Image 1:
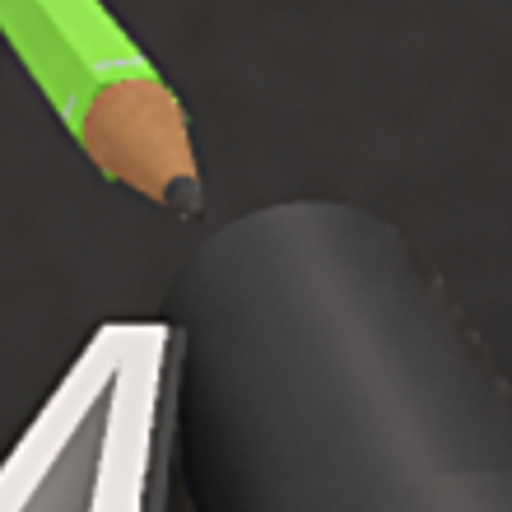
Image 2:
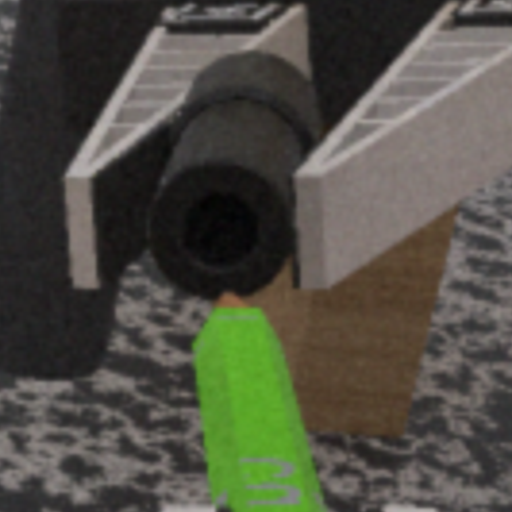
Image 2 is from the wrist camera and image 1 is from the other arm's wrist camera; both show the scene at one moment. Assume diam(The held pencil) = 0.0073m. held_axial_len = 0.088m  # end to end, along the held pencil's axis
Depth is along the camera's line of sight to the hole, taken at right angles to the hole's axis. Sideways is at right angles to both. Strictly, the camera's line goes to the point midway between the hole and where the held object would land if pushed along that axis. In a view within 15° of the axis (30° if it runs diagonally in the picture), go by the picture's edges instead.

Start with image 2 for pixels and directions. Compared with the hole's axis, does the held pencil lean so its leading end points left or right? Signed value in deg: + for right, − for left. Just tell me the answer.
-6
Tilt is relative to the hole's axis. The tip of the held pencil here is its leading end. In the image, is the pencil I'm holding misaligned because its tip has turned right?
No
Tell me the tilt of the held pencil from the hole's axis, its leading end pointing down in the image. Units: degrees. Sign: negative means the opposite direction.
1
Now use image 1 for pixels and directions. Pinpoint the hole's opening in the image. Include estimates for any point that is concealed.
(301, 343)
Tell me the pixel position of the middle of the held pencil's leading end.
(199, 215)
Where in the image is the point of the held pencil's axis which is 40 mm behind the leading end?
(59, 30)
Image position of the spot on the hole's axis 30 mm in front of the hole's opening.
(213, 156)
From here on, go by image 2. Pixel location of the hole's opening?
(220, 231)
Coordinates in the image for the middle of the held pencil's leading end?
(227, 294)
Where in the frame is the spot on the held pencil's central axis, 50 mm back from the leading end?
(262, 476)
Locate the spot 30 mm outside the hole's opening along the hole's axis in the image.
(197, 312)
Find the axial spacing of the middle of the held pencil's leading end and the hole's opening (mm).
21.6 mm
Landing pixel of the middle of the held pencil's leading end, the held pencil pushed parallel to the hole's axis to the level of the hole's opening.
(240, 237)
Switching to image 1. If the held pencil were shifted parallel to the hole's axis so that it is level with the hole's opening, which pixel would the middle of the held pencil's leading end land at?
(260, 360)
